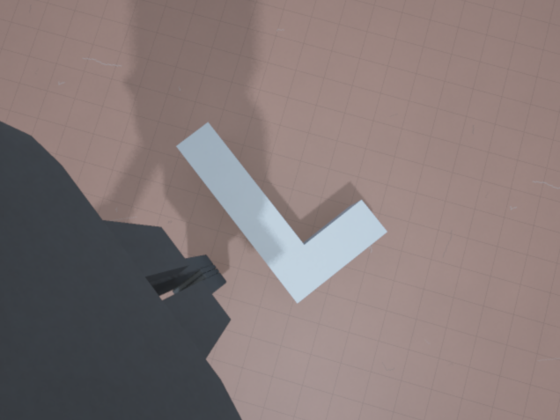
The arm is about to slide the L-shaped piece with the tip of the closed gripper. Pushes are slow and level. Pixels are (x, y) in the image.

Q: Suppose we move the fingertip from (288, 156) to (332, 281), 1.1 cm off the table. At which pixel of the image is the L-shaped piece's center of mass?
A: (277, 219)

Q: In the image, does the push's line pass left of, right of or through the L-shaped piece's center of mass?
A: Right of it

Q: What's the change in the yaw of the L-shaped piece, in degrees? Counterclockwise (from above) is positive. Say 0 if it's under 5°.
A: -18
